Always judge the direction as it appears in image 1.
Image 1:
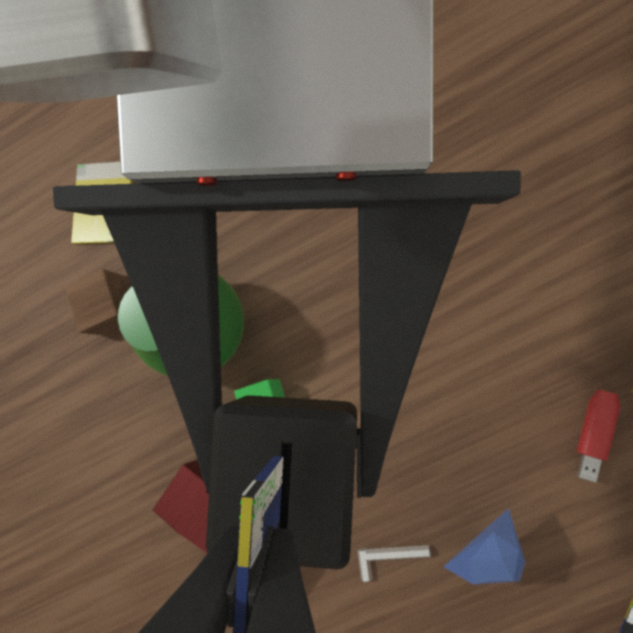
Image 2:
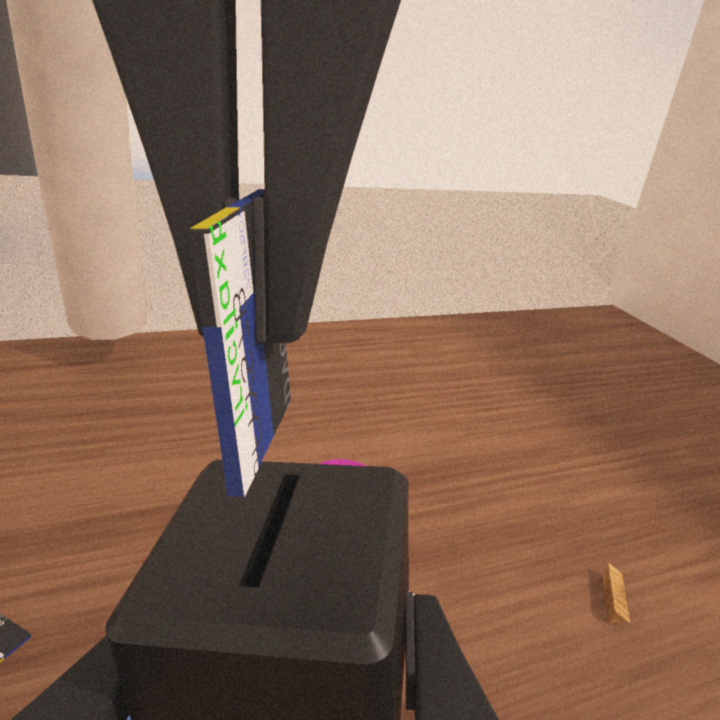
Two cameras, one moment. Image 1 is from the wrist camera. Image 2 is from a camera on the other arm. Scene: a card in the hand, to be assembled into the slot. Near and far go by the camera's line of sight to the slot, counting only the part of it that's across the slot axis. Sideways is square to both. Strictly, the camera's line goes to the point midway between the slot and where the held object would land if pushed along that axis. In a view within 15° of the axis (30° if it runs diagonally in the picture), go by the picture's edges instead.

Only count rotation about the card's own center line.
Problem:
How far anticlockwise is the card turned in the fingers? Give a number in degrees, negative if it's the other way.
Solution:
-1
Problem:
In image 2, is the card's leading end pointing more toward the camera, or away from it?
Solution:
away
